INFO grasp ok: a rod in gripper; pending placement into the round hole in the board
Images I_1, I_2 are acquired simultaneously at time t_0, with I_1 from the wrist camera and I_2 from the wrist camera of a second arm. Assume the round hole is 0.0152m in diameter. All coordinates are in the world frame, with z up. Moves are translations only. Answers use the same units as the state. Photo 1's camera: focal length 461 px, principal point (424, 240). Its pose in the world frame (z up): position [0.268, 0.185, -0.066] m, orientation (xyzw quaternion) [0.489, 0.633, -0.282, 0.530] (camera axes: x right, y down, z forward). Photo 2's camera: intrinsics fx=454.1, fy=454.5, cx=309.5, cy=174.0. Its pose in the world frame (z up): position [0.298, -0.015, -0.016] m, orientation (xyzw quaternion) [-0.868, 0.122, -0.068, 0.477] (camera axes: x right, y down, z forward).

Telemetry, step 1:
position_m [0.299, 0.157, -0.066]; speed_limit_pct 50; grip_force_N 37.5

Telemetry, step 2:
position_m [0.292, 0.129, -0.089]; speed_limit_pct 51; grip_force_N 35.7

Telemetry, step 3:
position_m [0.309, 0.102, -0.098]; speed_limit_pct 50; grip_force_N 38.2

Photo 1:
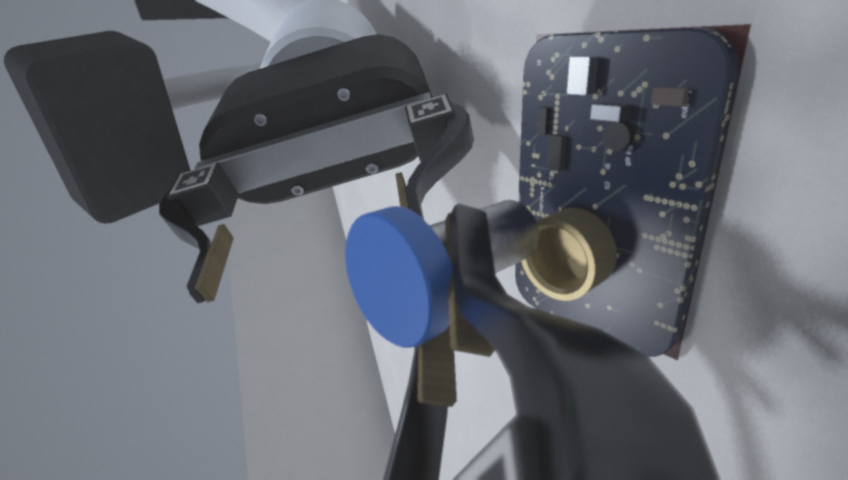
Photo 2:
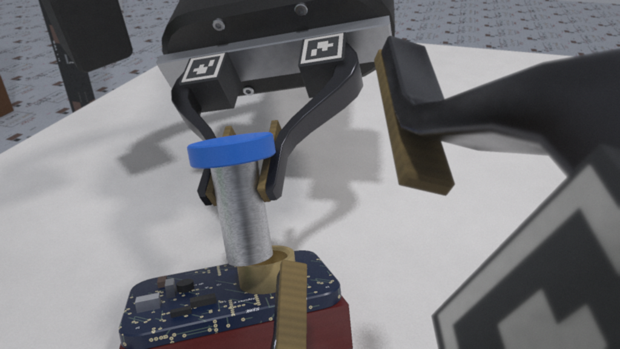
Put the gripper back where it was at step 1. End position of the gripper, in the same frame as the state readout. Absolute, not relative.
[0.299, 0.157, -0.066]
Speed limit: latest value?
50%
